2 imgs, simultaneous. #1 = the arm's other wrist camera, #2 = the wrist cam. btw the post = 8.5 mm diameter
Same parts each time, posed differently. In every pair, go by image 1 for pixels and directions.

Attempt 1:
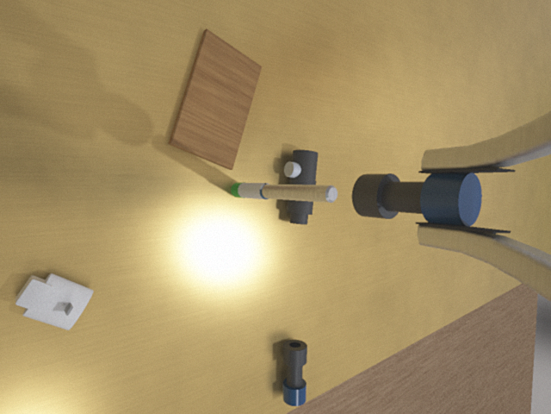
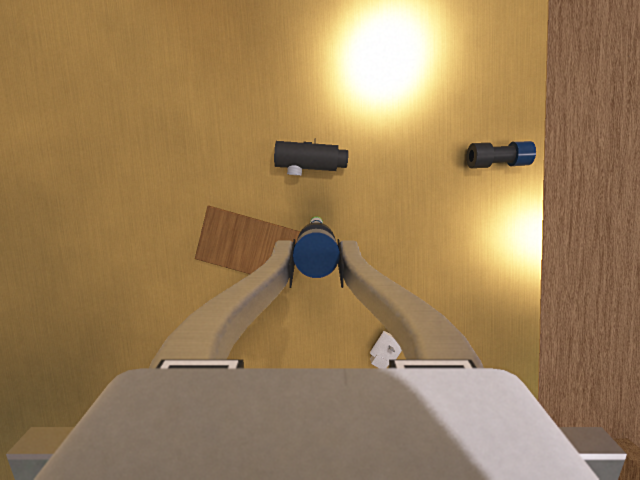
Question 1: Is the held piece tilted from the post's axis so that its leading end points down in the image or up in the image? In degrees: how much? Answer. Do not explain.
0°
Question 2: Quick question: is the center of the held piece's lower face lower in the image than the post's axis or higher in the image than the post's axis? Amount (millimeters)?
0.0 mm
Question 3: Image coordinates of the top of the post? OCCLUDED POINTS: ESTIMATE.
(333,194)
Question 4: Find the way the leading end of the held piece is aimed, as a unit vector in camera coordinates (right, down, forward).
[-0.62, -0.06, 0.79]

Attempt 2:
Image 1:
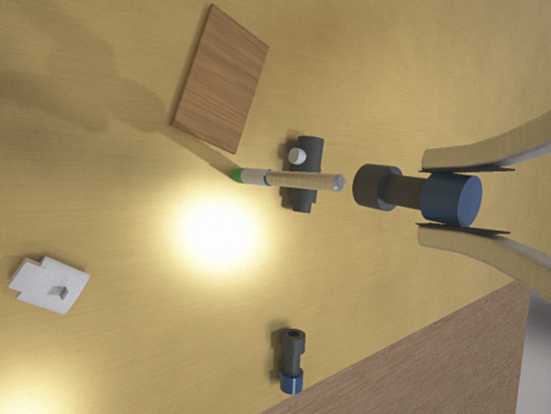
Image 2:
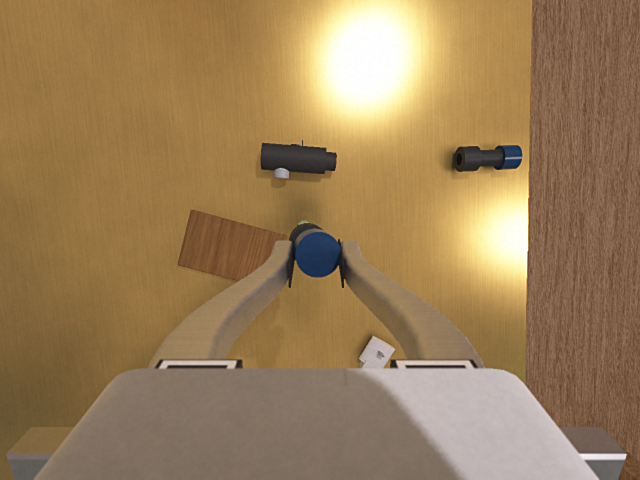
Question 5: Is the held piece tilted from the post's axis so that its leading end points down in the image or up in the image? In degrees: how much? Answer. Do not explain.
4° up
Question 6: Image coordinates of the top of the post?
(341,183)
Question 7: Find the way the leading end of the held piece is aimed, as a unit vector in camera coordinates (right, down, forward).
[-0.61, -0.18, 0.77]

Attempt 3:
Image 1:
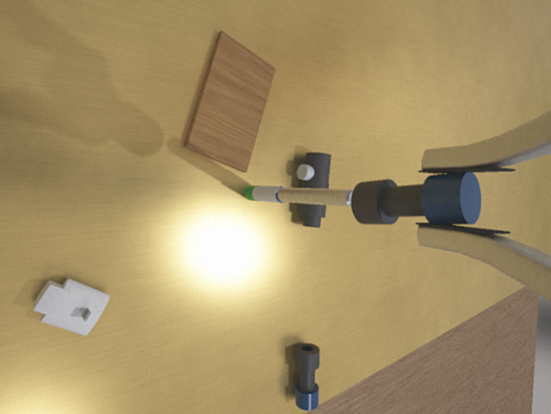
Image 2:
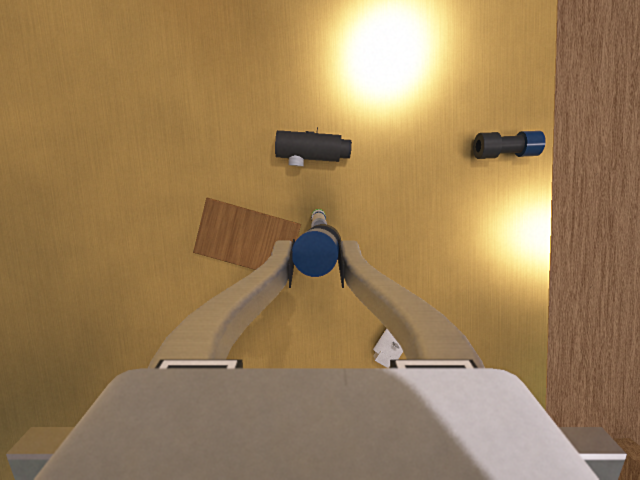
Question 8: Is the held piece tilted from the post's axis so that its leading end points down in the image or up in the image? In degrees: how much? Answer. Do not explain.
5° down
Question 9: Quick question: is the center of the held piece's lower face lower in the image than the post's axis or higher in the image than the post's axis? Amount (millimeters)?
1.9 mm lower
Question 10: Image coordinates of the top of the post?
(353,198)
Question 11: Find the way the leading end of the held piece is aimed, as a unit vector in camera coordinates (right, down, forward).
[-0.64, 0.03, 0.77]

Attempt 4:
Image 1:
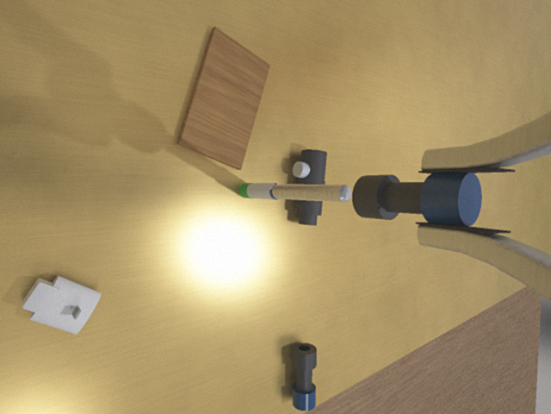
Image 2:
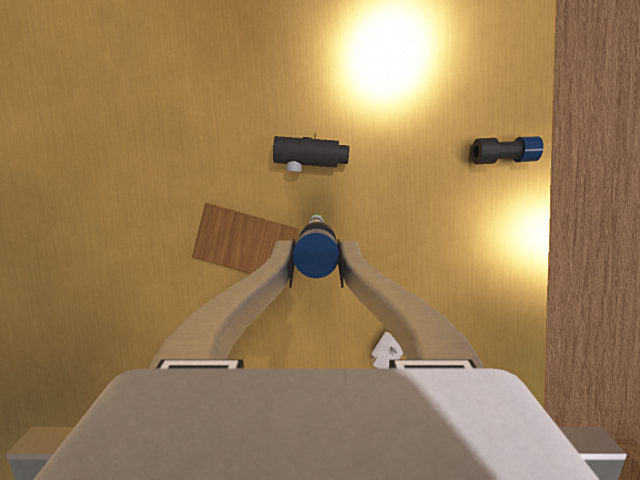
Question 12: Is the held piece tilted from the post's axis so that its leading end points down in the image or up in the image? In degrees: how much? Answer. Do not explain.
0°
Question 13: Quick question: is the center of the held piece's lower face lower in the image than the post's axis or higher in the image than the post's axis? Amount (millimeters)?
1.2 mm lower
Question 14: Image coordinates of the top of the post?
(347,193)
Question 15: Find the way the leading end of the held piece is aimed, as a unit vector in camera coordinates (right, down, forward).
[-0.61, -0.05, 0.79]
